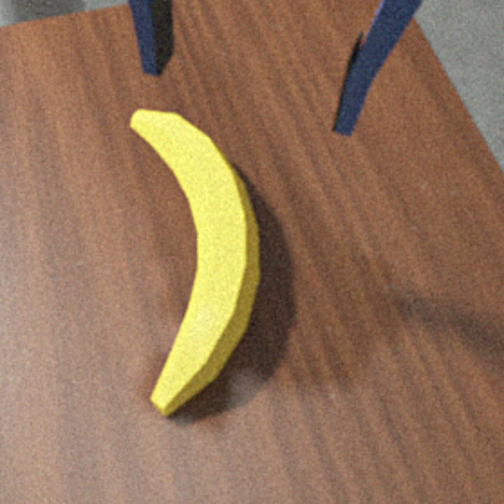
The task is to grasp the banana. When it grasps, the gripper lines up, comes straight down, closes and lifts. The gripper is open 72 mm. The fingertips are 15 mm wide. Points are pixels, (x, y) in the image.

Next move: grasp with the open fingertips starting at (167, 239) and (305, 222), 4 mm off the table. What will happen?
It's held firmly, and lifts cleanly.
